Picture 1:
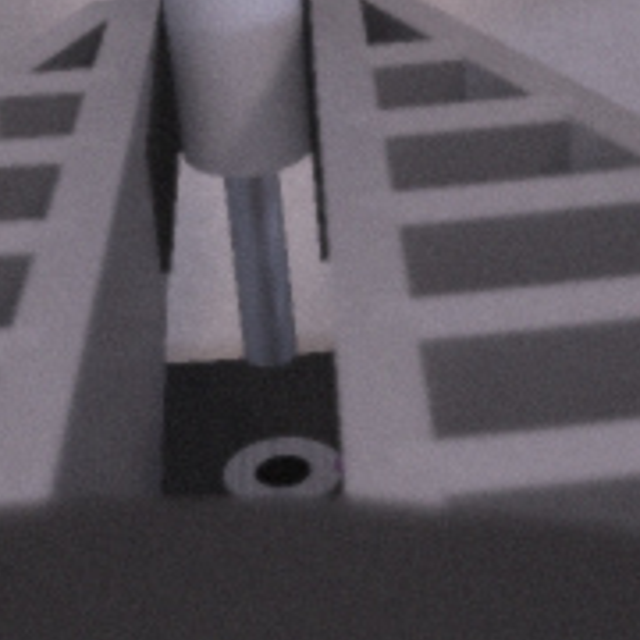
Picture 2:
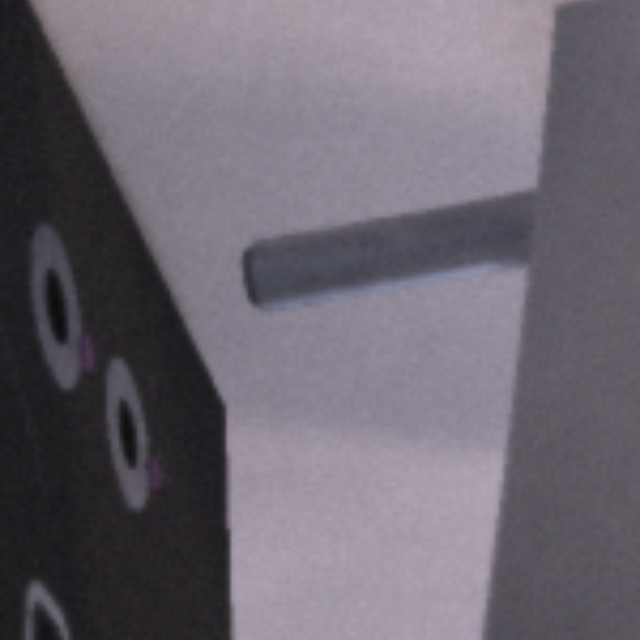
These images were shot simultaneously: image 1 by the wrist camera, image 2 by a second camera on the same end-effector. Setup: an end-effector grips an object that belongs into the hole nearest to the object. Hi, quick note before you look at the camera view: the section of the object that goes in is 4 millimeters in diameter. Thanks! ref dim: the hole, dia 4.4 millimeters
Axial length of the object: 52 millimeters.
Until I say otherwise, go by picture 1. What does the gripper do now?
It's lined up and straight, so slide it straight in.
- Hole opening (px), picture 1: [283, 471]
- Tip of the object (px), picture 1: [271, 358]
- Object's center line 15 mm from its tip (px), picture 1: [252, 184]
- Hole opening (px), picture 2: [55, 306]
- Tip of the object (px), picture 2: [248, 279]
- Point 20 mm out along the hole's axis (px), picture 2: [418, 247]
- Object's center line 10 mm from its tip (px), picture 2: [432, 246]
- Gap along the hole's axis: 10.7 mm
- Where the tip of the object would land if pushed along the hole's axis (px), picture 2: [55, 309]
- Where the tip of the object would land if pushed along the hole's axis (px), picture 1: [283, 473]
